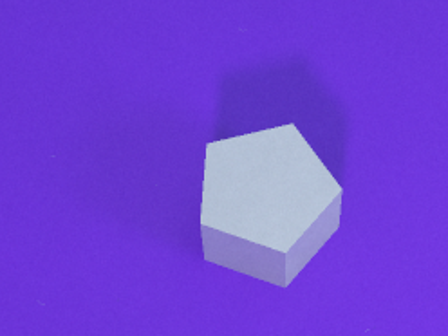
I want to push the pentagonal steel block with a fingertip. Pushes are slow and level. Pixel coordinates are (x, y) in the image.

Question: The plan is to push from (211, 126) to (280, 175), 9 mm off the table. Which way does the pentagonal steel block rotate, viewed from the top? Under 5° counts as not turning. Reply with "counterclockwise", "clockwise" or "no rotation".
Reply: clockwise
